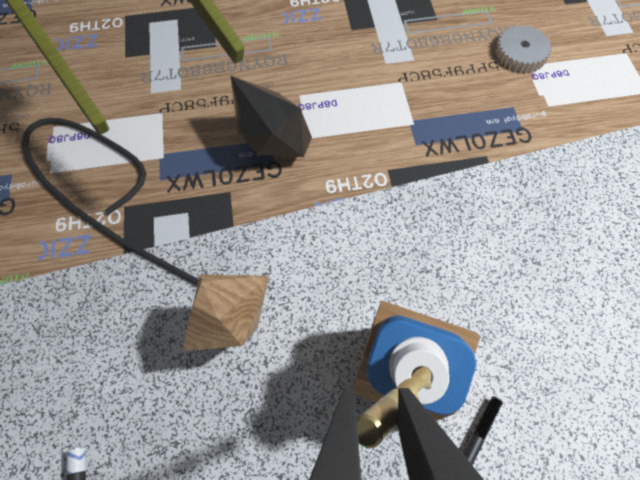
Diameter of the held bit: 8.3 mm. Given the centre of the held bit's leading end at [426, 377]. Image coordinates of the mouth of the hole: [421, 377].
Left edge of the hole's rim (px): [410, 376]
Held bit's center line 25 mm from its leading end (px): [410, 391]
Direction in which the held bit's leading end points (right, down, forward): [0.41, 0.06, 0.91]
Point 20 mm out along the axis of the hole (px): [425, 389]
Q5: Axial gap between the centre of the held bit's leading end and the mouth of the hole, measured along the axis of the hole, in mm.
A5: Can't tell exactly when looking along the axis: probably 16 to 39 mm. A look from the side would settle it.
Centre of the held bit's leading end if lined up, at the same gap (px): [425, 389]
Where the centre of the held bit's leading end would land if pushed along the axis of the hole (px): [422, 366]
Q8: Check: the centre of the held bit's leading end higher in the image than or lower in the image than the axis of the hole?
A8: Higher
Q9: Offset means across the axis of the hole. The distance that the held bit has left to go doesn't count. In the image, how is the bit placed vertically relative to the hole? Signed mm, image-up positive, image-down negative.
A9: +4.7 mm
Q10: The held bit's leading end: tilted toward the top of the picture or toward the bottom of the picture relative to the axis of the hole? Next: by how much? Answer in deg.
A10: 1 degree down
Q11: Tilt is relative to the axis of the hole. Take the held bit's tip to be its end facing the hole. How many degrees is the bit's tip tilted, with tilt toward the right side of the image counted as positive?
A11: 16°
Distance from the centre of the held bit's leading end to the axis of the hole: 4.7 mm
